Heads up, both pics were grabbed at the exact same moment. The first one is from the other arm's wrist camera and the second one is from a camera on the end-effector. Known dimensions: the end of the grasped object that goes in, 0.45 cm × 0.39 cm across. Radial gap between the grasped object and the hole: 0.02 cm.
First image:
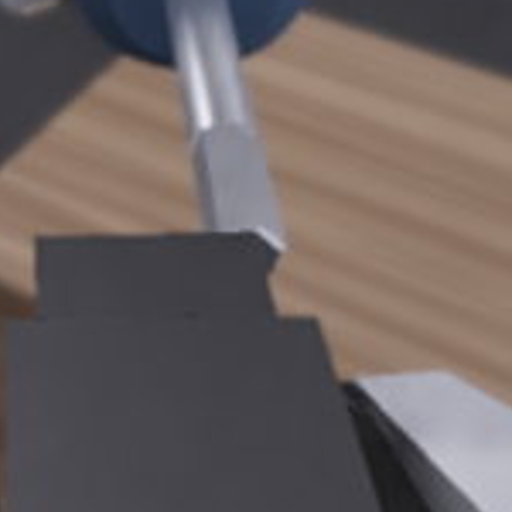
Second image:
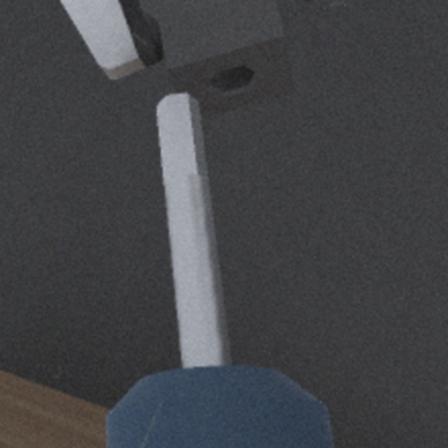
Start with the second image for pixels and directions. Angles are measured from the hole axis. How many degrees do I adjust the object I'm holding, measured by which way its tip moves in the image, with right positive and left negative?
-2°
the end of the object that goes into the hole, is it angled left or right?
right
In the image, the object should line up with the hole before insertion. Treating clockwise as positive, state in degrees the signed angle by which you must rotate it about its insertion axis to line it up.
-12°
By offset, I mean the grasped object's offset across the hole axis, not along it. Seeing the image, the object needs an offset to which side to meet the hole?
The right
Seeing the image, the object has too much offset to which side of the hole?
The left
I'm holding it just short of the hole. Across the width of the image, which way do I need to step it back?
To the right.
